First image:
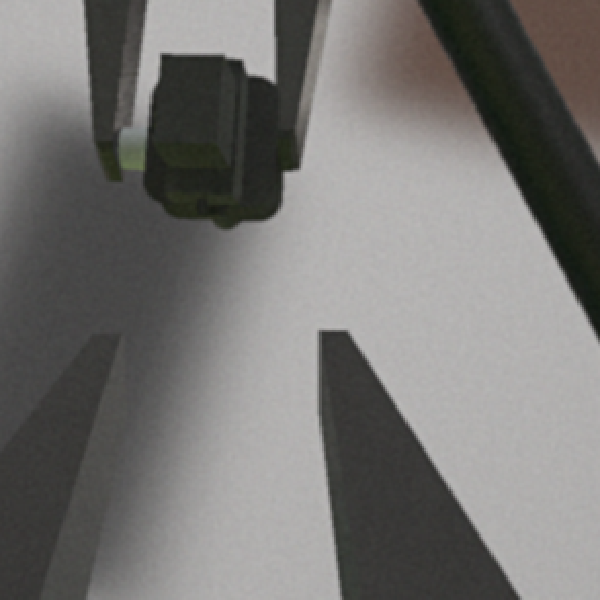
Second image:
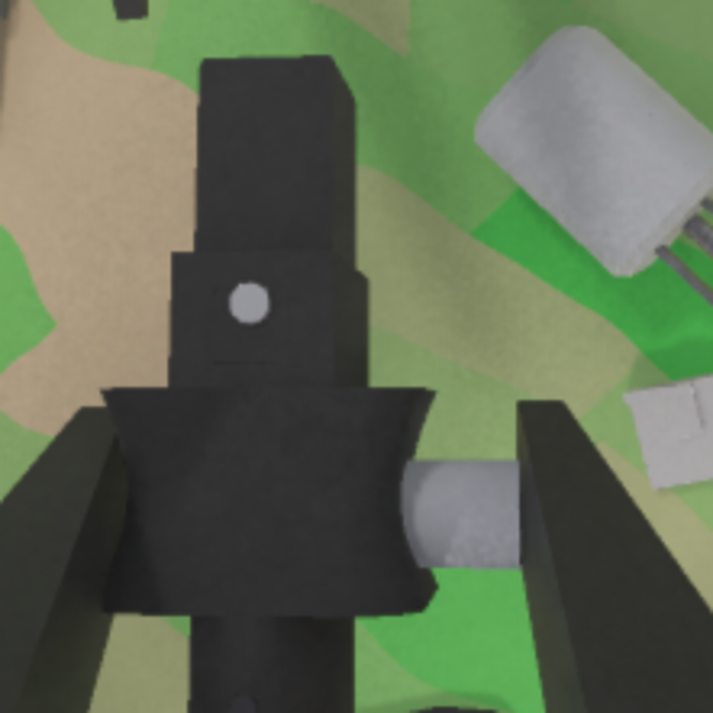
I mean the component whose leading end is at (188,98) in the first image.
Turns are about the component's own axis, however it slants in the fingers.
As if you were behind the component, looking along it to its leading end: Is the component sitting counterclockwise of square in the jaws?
yes
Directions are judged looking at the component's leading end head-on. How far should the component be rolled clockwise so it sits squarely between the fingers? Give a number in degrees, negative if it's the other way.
-6
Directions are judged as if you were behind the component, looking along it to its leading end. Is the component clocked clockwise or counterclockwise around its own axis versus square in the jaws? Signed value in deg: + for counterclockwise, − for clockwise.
6
